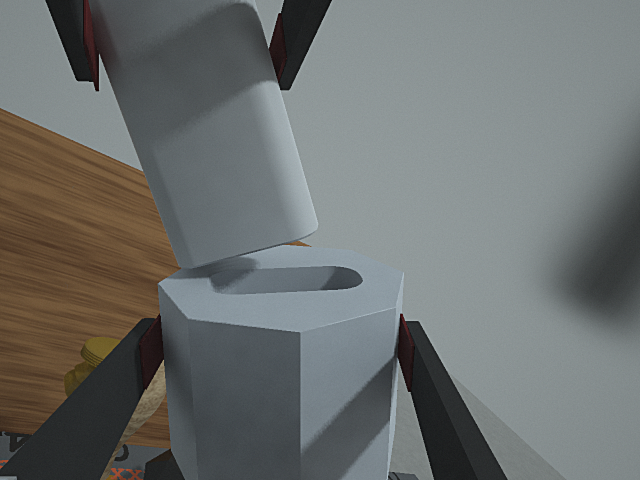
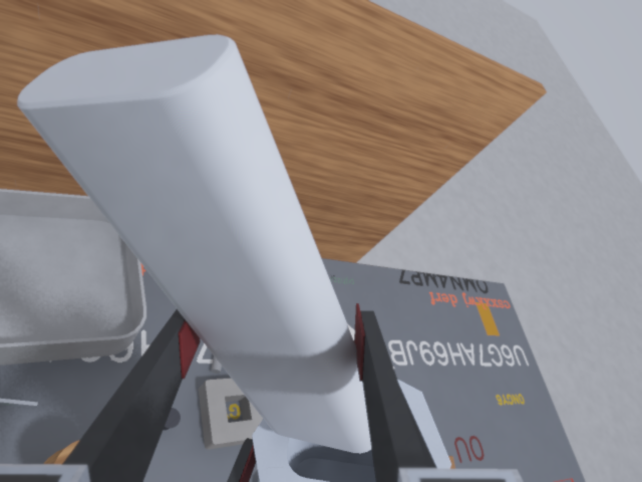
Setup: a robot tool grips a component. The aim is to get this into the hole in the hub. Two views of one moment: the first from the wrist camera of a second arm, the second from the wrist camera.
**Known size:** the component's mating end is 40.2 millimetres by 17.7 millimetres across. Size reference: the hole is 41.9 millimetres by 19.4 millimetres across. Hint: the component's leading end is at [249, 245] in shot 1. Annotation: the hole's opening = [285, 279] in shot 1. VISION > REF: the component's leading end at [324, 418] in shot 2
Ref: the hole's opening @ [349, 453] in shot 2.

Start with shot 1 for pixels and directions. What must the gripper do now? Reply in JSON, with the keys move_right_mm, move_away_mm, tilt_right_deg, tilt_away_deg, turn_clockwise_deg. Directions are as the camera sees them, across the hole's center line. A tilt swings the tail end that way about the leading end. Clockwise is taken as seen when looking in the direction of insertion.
{"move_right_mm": 9.7, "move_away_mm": -7.1, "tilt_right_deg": 16, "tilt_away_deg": -1, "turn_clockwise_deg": -10}

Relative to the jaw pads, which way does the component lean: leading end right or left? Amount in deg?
right, 16.9°

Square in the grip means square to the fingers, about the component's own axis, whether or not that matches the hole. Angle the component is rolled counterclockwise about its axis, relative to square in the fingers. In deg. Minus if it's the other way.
-18.6
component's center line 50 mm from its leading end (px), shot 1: [189, 63]
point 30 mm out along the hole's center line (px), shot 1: [284, 168]
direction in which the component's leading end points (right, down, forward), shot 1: [0.26, 0.93, 0.27]
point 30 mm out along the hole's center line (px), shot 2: [354, 419]
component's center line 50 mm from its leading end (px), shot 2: [276, 337]
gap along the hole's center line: 7.6 mm
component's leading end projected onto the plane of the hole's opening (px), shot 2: [324, 427]
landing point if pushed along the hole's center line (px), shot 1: [250, 271]

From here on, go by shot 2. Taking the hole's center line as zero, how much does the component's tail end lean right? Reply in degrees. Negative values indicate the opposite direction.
-15.8

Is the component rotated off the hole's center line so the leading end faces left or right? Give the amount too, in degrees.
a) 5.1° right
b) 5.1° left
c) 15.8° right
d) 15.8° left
c
